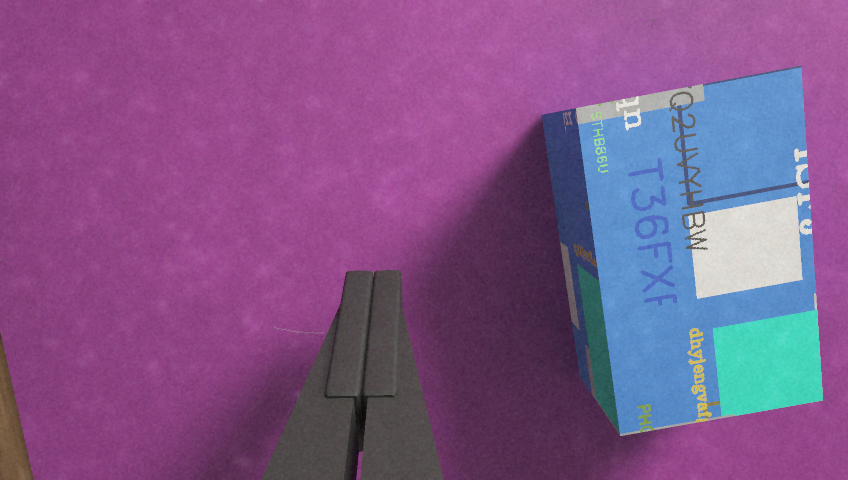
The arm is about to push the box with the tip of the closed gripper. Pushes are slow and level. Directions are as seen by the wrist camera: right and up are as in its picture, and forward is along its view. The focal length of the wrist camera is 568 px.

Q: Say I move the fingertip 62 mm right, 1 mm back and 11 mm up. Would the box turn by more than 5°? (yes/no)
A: no

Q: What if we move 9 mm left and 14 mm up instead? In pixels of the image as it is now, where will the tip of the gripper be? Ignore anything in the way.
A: (336, 233)
